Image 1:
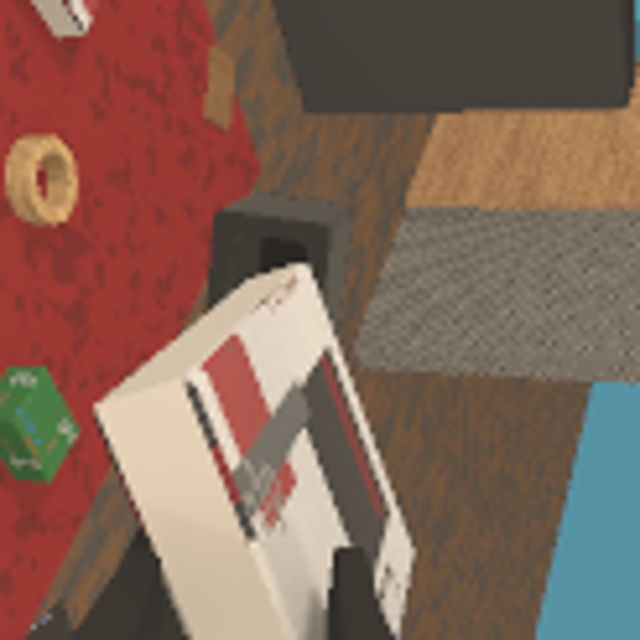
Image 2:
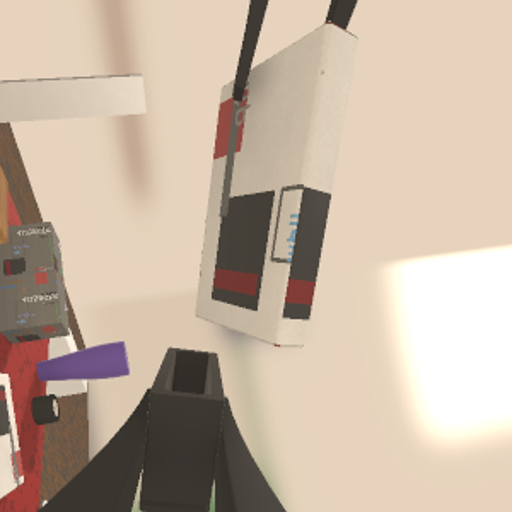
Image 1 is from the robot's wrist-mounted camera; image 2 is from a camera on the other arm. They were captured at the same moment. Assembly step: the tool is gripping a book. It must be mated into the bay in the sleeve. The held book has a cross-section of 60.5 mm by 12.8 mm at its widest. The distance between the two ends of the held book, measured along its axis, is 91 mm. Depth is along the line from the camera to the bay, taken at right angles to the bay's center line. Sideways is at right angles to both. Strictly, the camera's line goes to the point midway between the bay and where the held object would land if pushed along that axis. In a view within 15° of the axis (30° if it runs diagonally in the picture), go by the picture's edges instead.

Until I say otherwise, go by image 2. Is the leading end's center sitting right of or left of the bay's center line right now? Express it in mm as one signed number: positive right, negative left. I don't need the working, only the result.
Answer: 17.7
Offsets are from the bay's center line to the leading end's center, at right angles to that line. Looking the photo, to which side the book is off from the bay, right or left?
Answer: Right
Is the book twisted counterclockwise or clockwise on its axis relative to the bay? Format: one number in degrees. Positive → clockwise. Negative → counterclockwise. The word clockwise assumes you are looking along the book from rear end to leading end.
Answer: -26.9
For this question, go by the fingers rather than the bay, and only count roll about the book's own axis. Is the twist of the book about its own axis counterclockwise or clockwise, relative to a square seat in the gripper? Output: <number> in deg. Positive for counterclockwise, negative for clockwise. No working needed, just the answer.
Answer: 26.9
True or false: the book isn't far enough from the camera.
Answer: False
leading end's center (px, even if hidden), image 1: (332, 422)
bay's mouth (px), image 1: (255, 392)
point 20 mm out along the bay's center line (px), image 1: (235, 418)
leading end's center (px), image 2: (242, 329)
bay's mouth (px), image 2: (190, 368)
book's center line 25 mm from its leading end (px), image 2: (251, 263)
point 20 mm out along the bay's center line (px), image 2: (196, 317)
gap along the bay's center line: 17.1 mm
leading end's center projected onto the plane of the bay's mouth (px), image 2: (236, 372)
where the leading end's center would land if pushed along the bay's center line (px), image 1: (343, 400)
